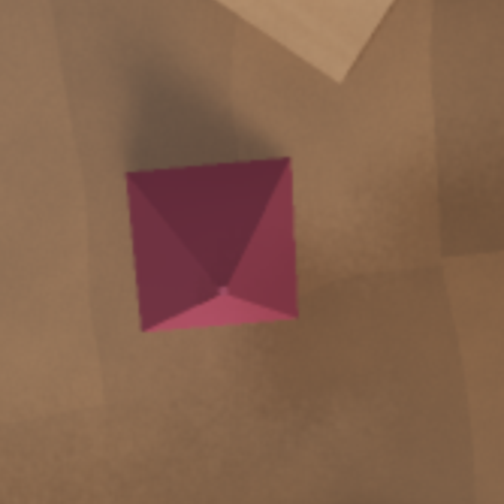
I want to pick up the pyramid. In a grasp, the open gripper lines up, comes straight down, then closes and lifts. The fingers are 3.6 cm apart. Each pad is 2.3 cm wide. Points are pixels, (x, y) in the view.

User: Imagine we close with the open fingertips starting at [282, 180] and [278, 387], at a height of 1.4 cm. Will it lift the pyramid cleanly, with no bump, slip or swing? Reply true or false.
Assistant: true
